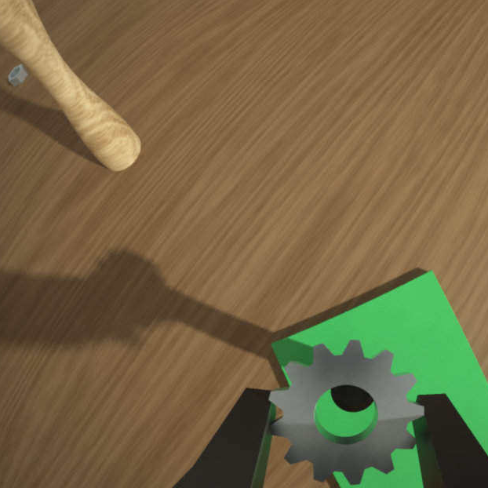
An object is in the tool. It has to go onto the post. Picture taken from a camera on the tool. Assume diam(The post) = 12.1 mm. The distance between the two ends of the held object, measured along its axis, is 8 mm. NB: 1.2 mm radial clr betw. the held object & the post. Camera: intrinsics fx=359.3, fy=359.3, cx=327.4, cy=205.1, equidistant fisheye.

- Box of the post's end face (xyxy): [338, 376, 370, 406]
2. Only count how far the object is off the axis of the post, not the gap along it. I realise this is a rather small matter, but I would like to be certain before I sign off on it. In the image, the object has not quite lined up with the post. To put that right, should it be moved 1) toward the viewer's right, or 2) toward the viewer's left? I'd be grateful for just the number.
1
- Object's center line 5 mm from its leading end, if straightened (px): [346, 413]
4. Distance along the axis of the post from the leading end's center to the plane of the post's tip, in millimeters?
Unclear from nearly end-on: about 0 to 11 mm. A look from the side would help.
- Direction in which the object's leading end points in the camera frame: [0.03, 0.39, 0.92]
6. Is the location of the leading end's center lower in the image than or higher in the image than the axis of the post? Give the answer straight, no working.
Lower
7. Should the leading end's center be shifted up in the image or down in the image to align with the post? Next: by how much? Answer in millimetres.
Up, 4 mm
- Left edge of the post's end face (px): [338, 391]
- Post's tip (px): [354, 391]
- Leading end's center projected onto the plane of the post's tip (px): [344, 407]
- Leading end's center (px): [345, 409]
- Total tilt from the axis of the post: 2°
